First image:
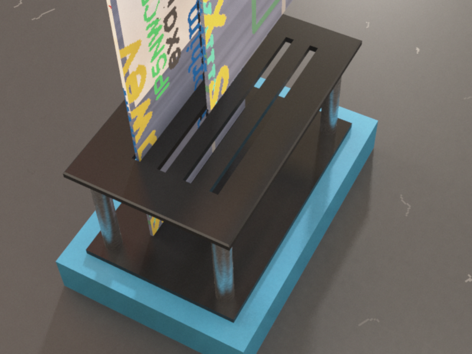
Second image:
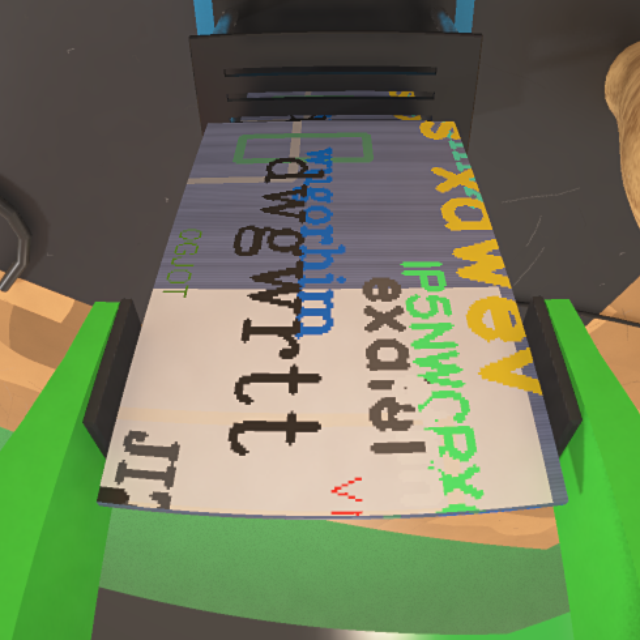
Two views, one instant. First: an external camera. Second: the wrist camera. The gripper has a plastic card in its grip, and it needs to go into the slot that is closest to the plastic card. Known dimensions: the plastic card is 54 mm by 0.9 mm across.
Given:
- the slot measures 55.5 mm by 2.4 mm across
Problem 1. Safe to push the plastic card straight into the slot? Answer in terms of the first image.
Yes. It's lined up and straight, so guide it straight in.
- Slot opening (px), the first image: (267, 114)
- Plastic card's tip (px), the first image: (267, 31)
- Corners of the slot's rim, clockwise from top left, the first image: (310, 45), (318, 48), (217, 194), (209, 191)
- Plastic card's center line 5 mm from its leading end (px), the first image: (267, 15)
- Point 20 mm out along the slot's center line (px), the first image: (267, 58)
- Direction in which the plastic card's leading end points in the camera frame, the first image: [0.03, 0.62, 0.79]
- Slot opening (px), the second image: (330, 70)
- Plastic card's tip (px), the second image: (330, 122)
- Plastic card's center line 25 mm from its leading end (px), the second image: (331, 188)
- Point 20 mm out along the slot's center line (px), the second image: (330, 104)
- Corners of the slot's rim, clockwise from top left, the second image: (223, 69), (437, 67), (436, 75), (224, 77)
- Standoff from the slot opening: 28.3 mm
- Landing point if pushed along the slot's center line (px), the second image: (330, 70)
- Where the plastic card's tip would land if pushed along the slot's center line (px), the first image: (267, 114)

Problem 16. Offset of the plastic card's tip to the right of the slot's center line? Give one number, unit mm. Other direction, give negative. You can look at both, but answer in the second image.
0.0

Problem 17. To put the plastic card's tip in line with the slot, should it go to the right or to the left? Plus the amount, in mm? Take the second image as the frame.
0.0 mm
